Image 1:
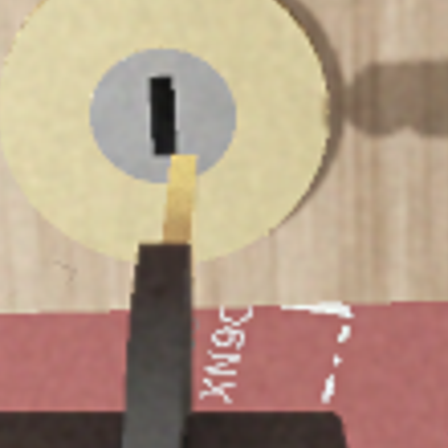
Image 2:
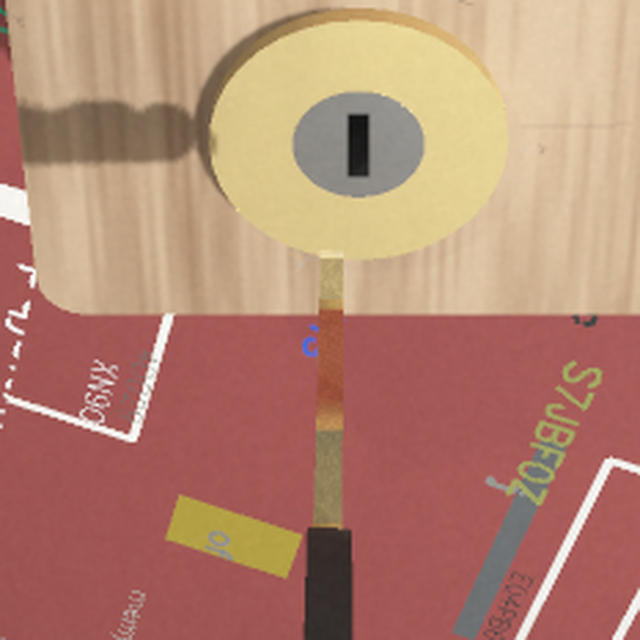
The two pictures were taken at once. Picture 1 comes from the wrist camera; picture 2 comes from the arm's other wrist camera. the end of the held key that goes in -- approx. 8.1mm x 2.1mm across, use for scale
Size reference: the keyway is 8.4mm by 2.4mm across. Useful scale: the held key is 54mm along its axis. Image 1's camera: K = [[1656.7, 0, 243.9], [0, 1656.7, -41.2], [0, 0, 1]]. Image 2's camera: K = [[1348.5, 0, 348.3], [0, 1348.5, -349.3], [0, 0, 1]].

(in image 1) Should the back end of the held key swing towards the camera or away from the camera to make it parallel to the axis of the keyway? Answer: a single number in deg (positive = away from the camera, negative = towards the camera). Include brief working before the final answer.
If it were straight, the held key would be seen about 26° from end-on
It's seen about 24° from end-on
Its back end leans 26 - 24 = 2° towards the camera, so its tip points away from the camera
Final answer: 2
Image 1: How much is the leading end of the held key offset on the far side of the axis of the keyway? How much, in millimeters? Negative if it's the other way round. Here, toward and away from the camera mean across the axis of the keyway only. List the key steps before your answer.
Image 1: tip at [185, 185], keyway at [162, 116]
Image 2: tip at [331, 260], keyway at [358, 145]
Let g be the gap along the axis, d the offset away from image 1's camera, and s the offset to the right in image 1
s ≈ 2.7 mm
In image 1 it looks 5.7 mm out along the axis: 0.4 g + 0.92 d - 0.02 s = 5.7
In image 2 it looks 10.3 mm out along the axis: 0.66 g - 0.74 d - 0.11 s = 10.3
Solving: g = 15.5 mm, d = -0.5 mm
Final answer: -0.5
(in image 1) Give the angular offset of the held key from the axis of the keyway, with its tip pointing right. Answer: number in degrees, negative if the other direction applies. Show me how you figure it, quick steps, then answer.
Tip at [185, 185]
30 mm back along its center line: [170, 360]
If it were straight, that would be at [170, 374]
The difference has a component of 1.4 px left
At about 14.39 px/mm, that's 1.4 / 14.39 = 0.1 mm
Its back end leans asin(0.1 / 30) = 0° that way
Final answer: 0
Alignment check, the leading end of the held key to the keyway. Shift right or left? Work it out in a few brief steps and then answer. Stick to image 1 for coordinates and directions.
Tip at [185, 185], keyway at [162, 116]
Gap along the axis ≈ 15.5 mm
Pushed straight in, it lands at [191, 114]
Its miss has a component of 27.8 px right
Scale that way ≈ 10.45 px/mm
Offset = 27.8 / 10.45 = 2.7 mm
Final answer: left
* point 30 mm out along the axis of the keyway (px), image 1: [144, 268]
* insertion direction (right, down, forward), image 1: [0.00, -0.31, 0.95]
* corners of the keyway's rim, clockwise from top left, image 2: [347, 113], [370, 113], [369, 176], [347, 176]
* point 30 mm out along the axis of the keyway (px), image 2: [361, 391]
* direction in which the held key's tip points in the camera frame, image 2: [0.00, -0.40, 0.92]
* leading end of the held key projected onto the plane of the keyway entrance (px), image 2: [333, 145]
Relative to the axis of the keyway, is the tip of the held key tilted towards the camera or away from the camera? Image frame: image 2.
towards
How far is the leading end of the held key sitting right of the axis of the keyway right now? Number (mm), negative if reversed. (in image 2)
-2.7
